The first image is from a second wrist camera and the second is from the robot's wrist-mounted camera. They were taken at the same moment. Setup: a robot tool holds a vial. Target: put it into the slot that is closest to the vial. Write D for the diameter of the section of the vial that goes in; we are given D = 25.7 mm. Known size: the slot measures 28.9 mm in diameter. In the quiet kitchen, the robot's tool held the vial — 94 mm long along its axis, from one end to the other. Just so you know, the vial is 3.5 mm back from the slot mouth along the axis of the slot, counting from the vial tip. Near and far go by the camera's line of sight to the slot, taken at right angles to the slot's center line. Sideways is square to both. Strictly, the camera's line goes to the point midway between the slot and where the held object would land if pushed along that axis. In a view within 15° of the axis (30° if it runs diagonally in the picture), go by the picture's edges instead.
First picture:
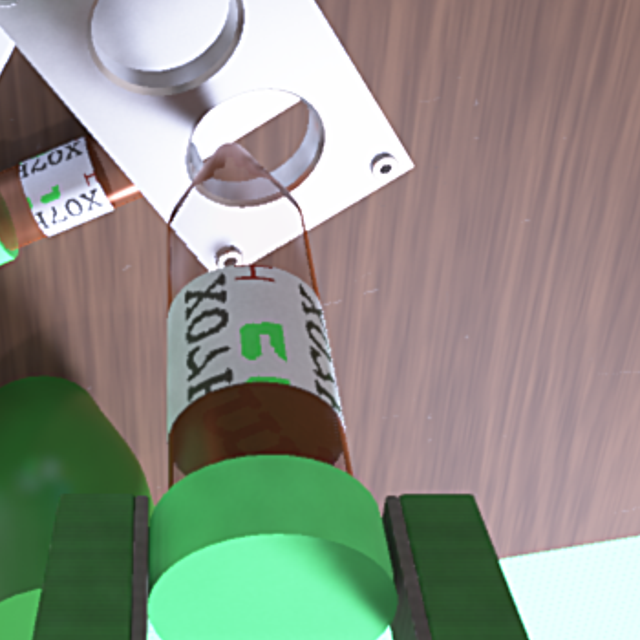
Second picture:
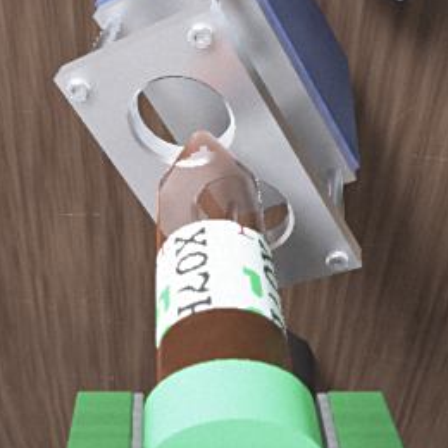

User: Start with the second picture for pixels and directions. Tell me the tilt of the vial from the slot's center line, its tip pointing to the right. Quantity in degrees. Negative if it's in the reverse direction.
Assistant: -11
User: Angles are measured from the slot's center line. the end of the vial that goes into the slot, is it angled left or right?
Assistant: left
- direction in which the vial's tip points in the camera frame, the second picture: [0.00, -0.51, 0.86]
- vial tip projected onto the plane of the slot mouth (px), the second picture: x=204, y=132
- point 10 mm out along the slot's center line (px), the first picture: x=269, y=178
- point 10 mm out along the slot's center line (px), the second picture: x=173, y=143
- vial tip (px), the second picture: x=202, y=140
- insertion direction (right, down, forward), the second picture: [0.20, -0.50, 0.84]
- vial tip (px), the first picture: x=229, y=154
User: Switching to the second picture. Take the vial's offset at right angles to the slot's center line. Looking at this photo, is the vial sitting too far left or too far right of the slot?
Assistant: It's sitting too far right.
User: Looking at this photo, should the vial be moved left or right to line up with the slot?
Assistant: It should be moved left.
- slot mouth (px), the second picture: x=180, y=122
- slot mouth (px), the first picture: x=256, y=150
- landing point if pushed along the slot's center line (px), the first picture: x=224, y=144
